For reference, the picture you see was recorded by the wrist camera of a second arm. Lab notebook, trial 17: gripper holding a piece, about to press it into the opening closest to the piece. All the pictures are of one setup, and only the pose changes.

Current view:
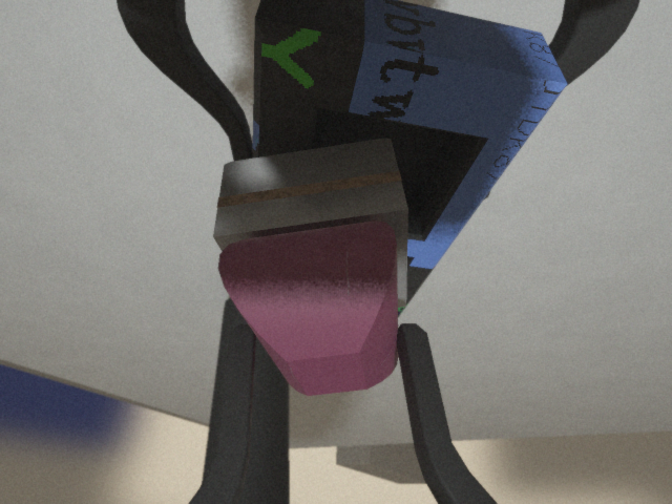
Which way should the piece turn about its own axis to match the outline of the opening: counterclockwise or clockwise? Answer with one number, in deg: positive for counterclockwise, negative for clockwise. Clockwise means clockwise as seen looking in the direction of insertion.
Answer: -18.1
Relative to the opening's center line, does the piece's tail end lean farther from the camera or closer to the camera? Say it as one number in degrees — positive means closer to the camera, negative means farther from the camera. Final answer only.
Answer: 2.0
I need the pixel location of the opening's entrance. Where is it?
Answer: (378, 185)

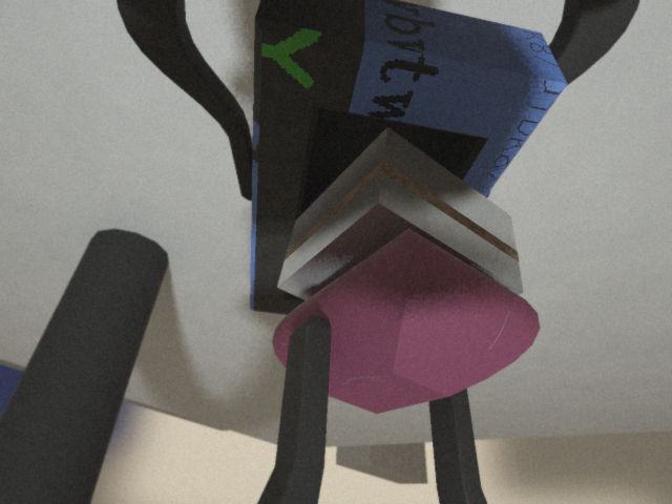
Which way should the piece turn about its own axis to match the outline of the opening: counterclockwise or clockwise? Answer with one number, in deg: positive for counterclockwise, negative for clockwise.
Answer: 23.4
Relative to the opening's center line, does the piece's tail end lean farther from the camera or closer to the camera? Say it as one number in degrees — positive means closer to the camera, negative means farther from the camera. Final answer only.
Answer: 3.0
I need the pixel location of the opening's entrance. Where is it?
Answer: (378, 185)

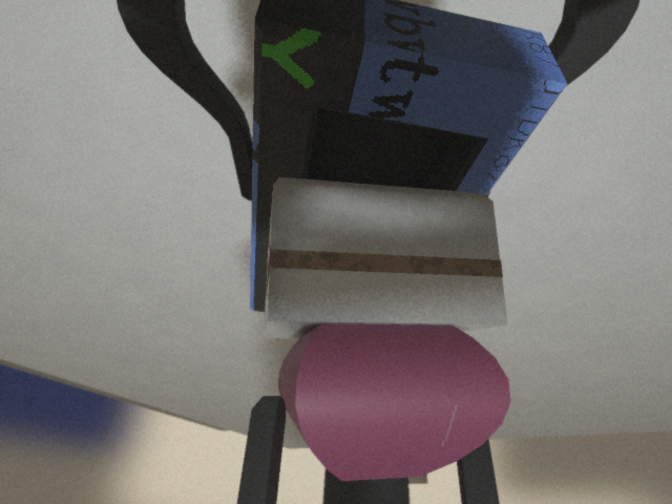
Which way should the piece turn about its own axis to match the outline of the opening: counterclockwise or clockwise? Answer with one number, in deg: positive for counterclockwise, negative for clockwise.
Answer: 0.5
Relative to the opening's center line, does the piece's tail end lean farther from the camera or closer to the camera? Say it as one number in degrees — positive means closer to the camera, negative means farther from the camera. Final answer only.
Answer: -19.4
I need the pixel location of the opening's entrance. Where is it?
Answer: (378, 185)

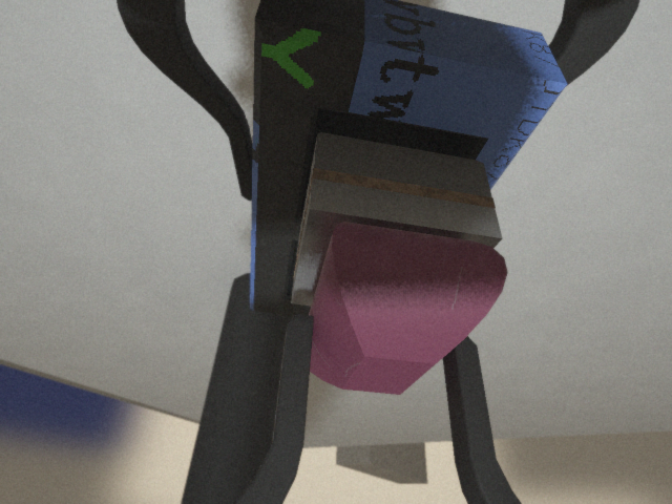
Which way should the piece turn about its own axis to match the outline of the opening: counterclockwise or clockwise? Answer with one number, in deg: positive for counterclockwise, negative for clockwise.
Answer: 0.0
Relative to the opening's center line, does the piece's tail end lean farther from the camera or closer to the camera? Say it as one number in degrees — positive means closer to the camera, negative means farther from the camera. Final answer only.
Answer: 0.0
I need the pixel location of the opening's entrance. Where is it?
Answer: (378, 185)

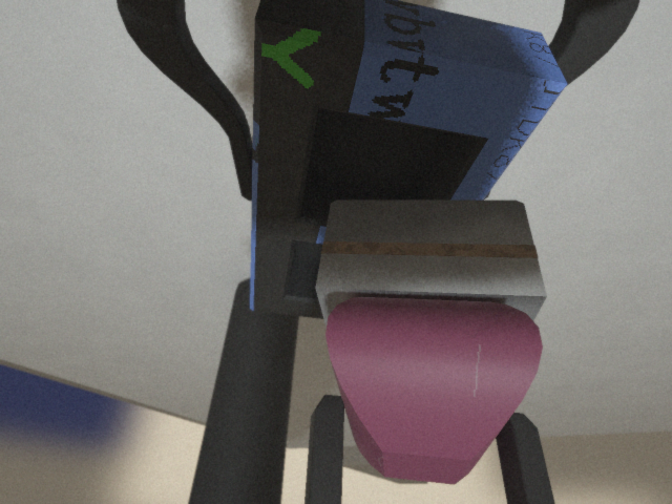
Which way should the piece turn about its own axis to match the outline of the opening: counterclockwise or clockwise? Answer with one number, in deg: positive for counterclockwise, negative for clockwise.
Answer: -17.3
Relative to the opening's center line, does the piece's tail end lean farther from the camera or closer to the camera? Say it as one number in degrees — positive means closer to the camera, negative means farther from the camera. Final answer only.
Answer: 4.0
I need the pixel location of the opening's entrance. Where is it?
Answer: (378, 185)

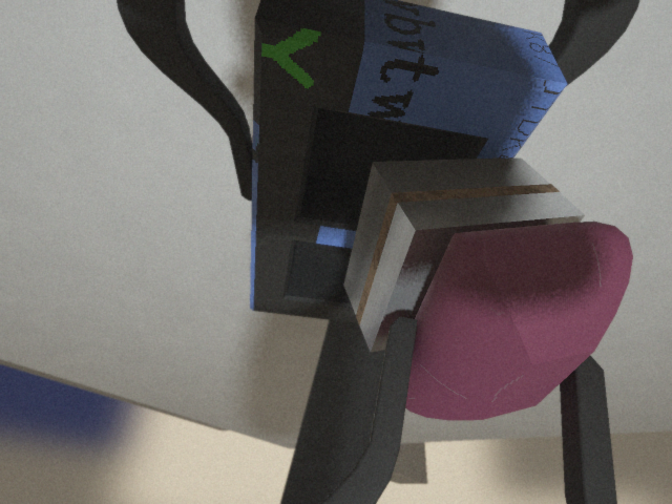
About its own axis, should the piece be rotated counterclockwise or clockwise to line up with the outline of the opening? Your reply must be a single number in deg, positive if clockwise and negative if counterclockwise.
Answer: 0.8
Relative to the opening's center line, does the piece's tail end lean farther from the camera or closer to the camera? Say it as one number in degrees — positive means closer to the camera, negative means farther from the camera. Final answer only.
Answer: 5.6
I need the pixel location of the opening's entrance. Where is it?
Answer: (378, 185)
